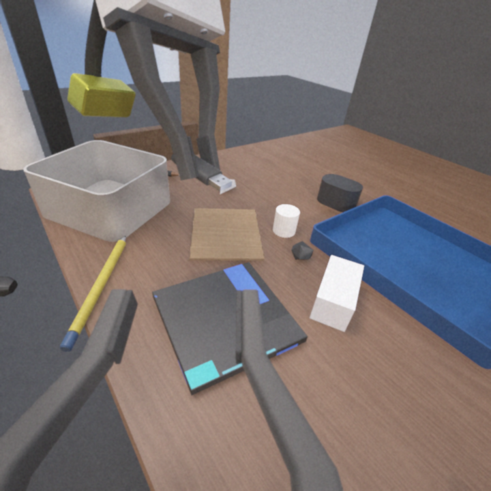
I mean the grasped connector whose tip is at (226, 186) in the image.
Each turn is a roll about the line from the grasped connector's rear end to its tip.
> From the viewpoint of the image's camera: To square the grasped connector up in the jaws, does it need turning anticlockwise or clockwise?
Clockwise
